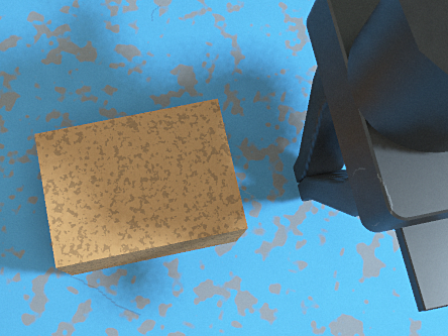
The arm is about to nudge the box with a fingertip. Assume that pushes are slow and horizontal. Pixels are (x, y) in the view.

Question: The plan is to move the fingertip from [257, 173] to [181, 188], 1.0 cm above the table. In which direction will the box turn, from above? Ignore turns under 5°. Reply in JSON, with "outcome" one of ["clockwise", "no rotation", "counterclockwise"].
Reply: {"outcome": "no rotation"}
